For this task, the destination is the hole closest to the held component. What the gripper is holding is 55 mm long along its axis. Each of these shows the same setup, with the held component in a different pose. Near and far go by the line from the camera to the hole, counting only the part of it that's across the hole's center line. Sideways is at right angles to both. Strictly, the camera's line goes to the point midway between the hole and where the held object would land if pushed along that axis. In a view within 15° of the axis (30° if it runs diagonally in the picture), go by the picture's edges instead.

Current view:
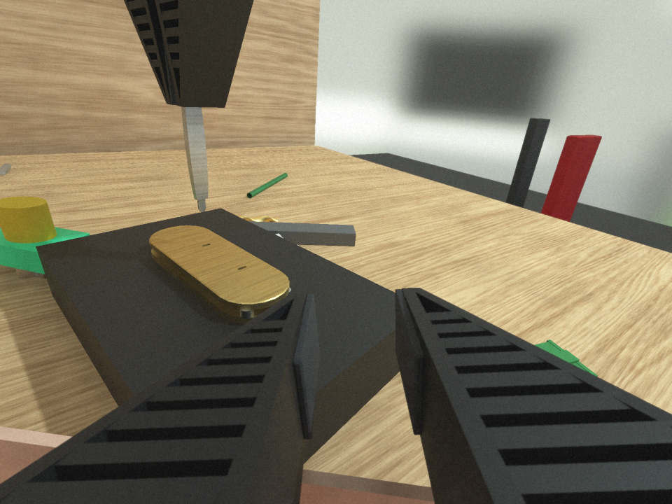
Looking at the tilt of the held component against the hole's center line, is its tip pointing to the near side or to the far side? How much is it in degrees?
0°
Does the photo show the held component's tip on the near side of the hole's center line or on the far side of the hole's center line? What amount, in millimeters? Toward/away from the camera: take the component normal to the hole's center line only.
0 mm
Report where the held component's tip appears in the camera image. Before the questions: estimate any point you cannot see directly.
(202, 211)
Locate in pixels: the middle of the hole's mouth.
(206, 245)
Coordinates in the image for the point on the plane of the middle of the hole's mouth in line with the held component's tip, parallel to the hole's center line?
(206, 245)
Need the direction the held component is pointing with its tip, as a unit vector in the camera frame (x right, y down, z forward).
[-0.07, 0.90, 0.42]
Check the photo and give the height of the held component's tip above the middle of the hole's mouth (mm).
17 mm

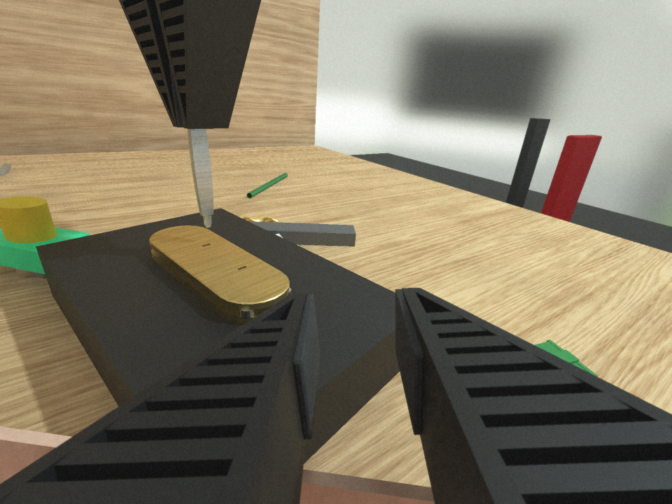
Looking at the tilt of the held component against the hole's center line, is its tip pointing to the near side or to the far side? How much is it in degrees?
near side, 3°
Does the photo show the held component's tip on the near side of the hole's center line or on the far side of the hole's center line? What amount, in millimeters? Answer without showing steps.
far side, 2 mm
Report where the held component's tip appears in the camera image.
(208, 227)
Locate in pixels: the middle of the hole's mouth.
(206, 245)
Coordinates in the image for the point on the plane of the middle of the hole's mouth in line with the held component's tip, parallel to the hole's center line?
(210, 242)
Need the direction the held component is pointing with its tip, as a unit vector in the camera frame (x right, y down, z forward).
[-0.04, 0.92, 0.39]
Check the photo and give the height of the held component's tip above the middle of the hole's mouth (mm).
8 mm

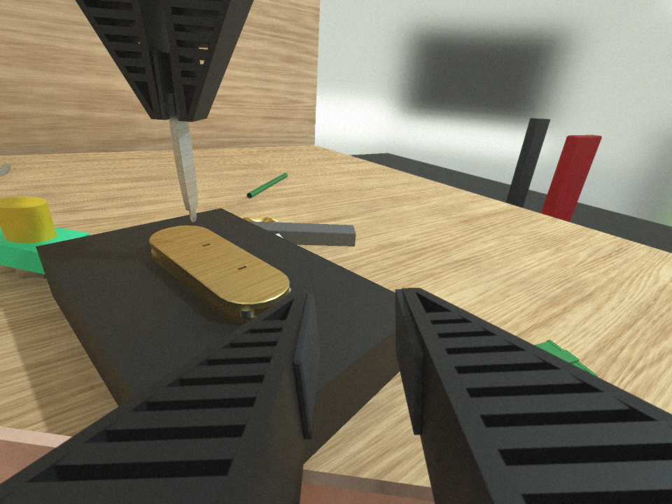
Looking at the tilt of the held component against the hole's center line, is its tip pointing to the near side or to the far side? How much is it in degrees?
far side, 3°
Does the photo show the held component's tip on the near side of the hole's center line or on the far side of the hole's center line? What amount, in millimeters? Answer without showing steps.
far side, 3 mm
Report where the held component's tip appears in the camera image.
(194, 221)
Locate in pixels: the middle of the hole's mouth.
(206, 245)
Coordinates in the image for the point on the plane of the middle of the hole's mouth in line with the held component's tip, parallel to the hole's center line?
(196, 243)
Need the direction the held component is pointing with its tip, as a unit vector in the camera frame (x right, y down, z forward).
[-0.06, 0.88, 0.47]
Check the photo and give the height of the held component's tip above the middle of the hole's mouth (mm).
12 mm

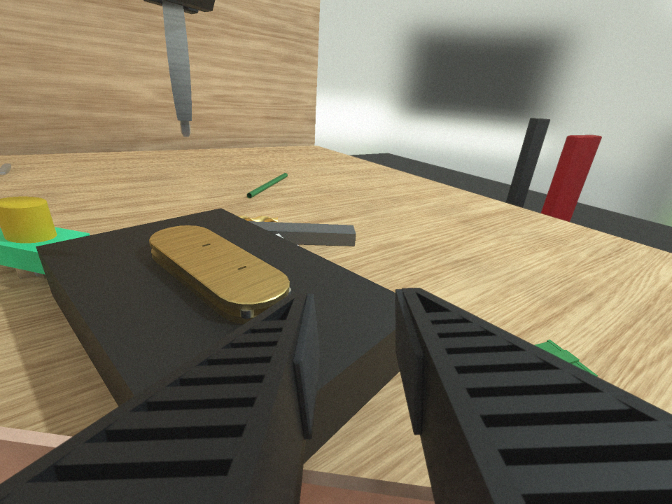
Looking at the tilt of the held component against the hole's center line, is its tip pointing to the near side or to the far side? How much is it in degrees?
0°
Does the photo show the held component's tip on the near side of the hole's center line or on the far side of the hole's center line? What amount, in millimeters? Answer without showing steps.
near side, 1 mm
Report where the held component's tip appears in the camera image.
(186, 136)
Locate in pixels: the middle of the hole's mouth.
(206, 245)
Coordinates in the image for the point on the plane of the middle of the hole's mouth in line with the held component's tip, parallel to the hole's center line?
(199, 247)
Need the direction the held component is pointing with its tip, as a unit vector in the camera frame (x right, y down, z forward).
[-0.08, 0.91, 0.41]
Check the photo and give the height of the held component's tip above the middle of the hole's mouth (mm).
50 mm

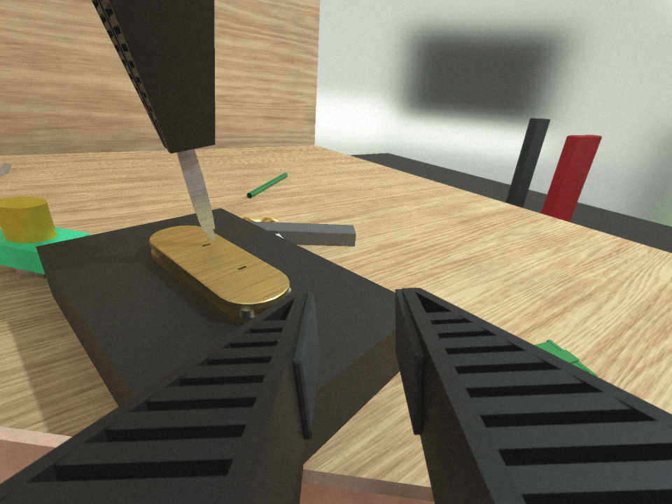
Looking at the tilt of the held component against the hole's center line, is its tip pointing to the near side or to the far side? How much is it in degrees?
far side, 4°
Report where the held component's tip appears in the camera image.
(212, 240)
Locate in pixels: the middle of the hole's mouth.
(206, 245)
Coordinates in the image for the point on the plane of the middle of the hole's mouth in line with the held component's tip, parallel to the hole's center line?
(212, 245)
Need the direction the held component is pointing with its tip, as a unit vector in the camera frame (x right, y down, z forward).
[0.05, 0.84, 0.53]
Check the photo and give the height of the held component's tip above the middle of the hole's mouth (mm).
2 mm

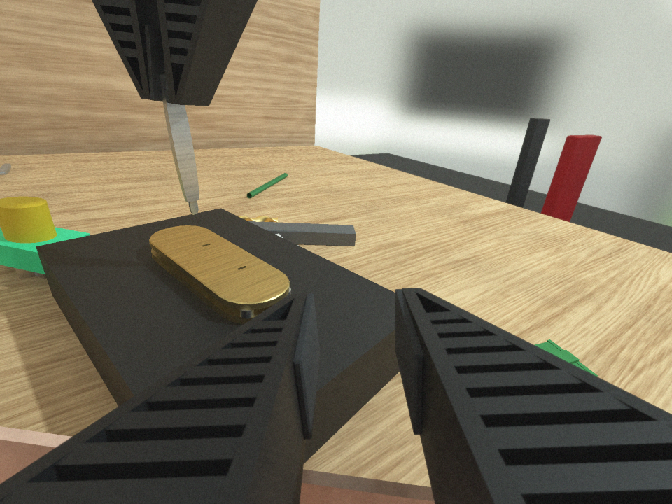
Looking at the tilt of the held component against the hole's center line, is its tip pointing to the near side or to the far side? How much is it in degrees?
far side, 2°
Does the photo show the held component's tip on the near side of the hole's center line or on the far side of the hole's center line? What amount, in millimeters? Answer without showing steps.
near side, 6 mm
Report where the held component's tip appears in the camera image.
(195, 214)
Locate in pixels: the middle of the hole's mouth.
(206, 245)
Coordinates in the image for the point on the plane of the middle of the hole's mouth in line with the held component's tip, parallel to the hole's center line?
(199, 251)
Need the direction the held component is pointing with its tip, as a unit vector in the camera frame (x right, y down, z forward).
[-0.02, 0.88, 0.47]
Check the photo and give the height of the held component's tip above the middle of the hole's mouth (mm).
18 mm

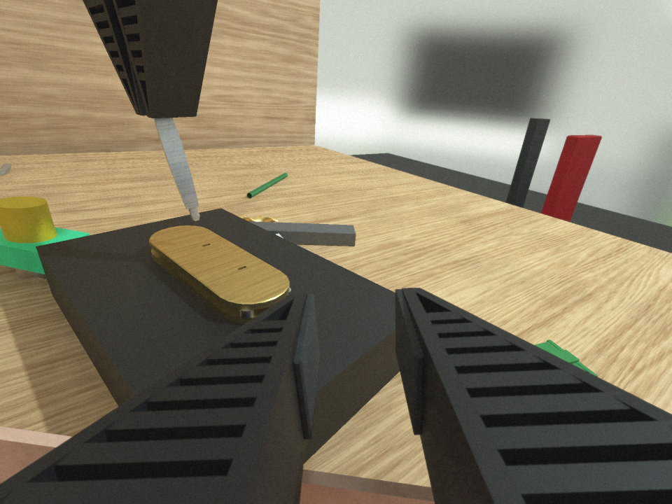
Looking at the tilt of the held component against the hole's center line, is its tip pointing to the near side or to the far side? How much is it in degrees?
near side, 7°
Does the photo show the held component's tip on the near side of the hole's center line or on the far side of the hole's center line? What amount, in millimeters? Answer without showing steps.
near side, 1 mm
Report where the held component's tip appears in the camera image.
(196, 220)
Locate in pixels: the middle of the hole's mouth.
(206, 245)
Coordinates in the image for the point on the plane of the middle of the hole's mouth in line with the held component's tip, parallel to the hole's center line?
(199, 246)
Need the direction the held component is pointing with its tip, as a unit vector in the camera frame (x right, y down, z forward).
[0.15, 0.91, 0.39]
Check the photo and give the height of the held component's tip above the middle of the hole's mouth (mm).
13 mm

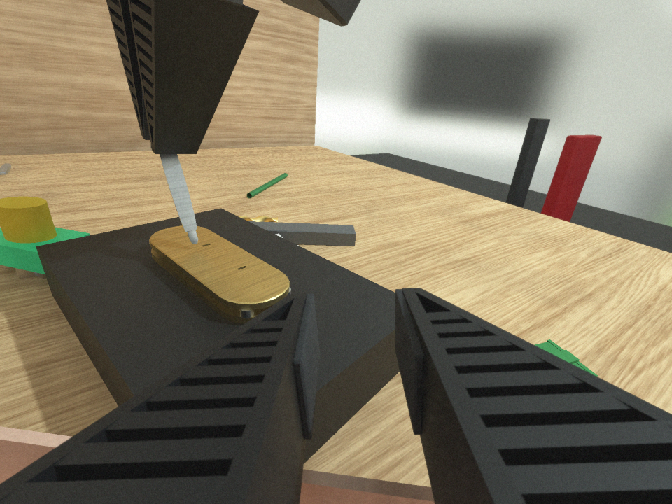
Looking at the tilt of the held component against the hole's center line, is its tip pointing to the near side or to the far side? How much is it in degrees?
near side, 25°
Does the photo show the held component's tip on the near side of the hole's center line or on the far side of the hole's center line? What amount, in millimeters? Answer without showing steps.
near side, 4 mm
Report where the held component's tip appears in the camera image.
(195, 243)
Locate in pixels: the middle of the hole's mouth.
(206, 245)
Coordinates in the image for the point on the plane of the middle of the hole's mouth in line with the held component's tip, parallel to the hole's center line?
(195, 249)
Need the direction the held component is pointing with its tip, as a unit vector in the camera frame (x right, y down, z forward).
[0.25, 0.96, 0.10]
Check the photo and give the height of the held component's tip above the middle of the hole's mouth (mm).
3 mm
